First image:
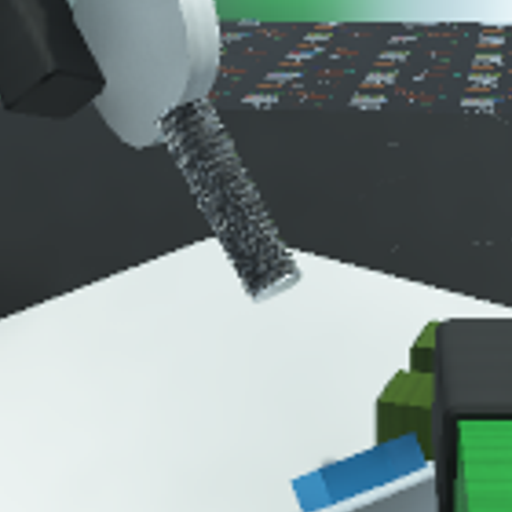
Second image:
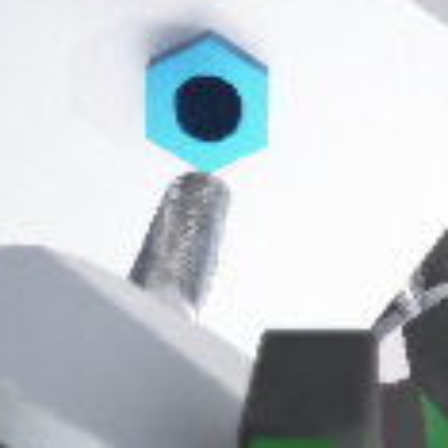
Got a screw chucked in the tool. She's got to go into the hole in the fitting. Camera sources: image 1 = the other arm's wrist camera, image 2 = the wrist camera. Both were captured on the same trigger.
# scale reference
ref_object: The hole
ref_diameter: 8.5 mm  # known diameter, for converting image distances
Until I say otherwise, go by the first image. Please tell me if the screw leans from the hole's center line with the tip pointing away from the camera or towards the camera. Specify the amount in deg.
0 deg
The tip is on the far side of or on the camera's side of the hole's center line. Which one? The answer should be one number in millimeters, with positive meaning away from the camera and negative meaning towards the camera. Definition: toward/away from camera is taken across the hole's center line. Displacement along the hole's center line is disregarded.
-2
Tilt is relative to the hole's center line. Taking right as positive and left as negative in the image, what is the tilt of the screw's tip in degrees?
7°
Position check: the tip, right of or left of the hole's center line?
Left
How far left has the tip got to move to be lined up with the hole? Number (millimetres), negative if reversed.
-1
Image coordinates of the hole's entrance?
(352, 456)
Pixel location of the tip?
(277, 289)
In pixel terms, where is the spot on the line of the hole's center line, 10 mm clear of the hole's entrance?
(324, 385)
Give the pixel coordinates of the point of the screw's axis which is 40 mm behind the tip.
(136, 27)
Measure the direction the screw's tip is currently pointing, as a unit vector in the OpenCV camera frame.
[0.47, 0.88, -0.07]
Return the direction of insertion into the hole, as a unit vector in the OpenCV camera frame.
[0.36, 0.93, -0.07]
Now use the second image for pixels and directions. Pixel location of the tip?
(200, 201)
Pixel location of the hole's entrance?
(207, 109)
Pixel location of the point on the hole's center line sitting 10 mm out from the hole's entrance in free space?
(204, 135)
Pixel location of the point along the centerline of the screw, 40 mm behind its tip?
(125, 399)
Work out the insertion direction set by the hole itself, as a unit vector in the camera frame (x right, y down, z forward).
[-0.11, -0.50, 0.86]
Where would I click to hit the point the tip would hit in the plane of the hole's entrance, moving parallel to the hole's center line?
(209, 130)
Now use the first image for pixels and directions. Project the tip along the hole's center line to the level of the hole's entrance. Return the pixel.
(343, 459)
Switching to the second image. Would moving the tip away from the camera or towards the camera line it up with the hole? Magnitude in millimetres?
Towards, 3 mm
